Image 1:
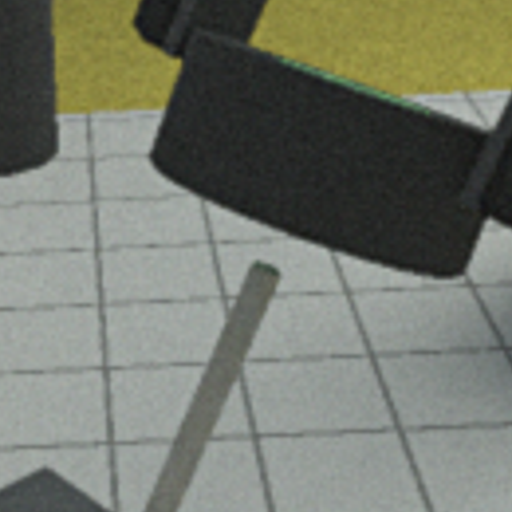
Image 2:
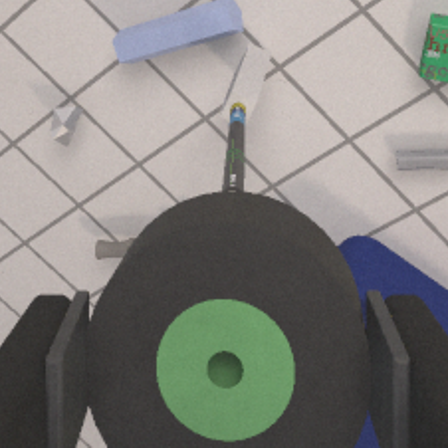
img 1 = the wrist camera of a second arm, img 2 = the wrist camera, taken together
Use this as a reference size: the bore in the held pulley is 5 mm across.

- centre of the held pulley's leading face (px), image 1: (302, 218)
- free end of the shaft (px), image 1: (267, 266)
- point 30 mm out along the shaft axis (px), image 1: (369, 35)
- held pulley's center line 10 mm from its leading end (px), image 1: (332, 139)
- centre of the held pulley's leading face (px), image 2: (234, 316)
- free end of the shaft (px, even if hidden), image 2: (226, 295)
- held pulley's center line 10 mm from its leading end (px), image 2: (229, 346)
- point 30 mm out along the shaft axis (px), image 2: (219, 397)
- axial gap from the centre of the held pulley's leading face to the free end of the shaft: 7.2 mm
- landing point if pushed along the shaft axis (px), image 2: (235, 296)
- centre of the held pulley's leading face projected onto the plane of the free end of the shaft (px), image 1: (278, 272)
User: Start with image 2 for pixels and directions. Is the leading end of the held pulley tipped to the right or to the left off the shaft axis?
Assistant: right
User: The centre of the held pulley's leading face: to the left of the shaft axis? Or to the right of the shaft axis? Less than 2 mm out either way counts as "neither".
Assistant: neither
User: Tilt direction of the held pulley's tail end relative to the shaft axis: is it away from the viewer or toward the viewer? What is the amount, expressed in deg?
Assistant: 1° toward
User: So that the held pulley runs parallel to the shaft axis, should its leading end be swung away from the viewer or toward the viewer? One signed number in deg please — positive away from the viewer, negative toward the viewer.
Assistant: -1
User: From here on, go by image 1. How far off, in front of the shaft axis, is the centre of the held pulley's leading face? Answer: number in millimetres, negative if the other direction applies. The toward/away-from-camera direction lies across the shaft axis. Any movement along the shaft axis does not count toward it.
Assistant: 0.7
